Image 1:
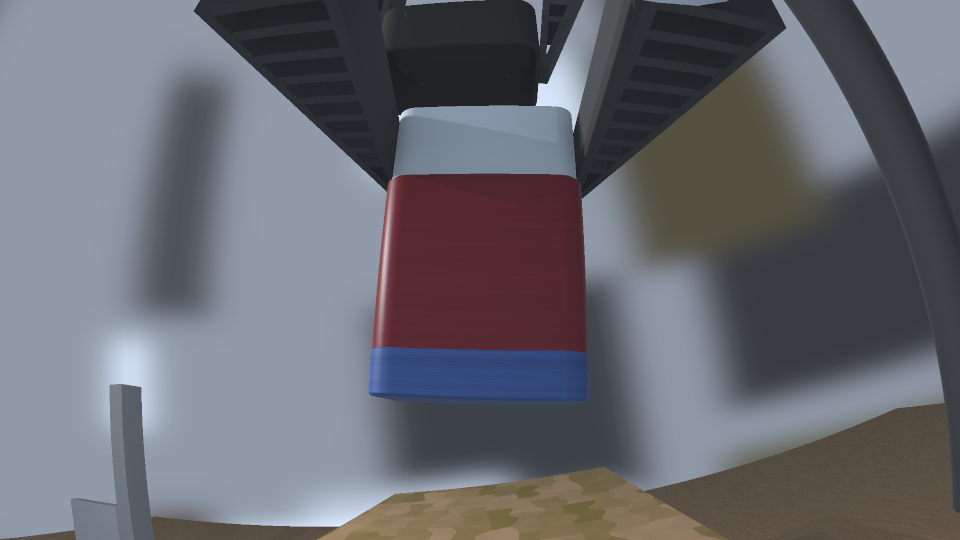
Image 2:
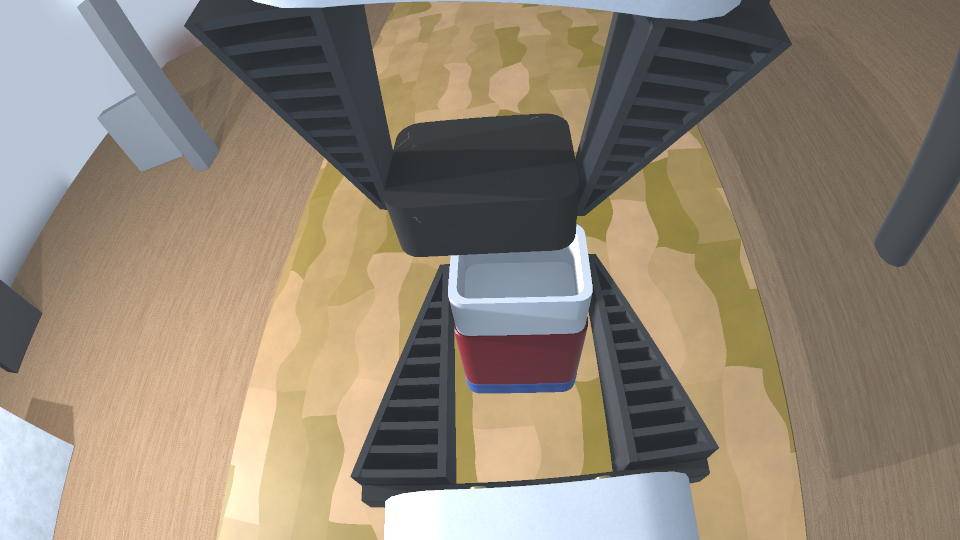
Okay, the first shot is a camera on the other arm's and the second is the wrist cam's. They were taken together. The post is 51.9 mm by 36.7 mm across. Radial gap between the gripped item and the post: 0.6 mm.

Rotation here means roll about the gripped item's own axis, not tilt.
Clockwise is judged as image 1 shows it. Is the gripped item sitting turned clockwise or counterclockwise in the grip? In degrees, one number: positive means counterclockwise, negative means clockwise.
0.0
